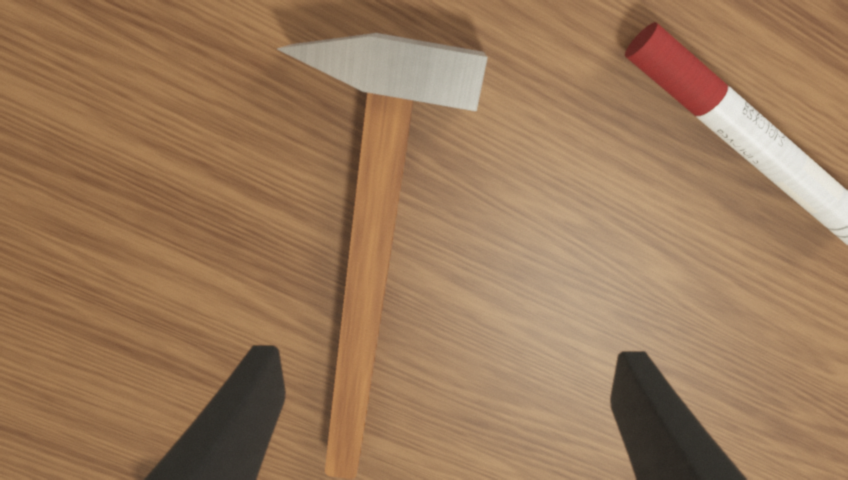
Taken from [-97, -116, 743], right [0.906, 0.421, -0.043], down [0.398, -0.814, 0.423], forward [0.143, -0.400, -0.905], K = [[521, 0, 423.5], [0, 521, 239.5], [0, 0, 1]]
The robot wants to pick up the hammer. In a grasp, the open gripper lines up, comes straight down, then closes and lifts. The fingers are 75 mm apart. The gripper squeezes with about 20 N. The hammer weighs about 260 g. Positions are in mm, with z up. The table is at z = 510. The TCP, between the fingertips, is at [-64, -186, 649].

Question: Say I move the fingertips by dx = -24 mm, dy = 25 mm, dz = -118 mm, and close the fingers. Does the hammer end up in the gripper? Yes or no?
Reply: No

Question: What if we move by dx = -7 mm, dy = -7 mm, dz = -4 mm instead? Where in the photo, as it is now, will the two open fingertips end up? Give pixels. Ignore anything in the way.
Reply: [250, 370] and [565, 376]

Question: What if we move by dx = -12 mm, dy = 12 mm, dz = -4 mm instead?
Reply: [251, 301] and [591, 305]

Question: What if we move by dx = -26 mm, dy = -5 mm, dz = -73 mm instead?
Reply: [269, 219] and [482, 221]

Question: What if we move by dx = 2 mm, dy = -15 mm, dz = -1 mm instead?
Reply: [271, 414] and [583, 421]

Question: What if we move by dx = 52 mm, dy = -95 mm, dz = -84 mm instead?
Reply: [376, 439] and [539, 443]
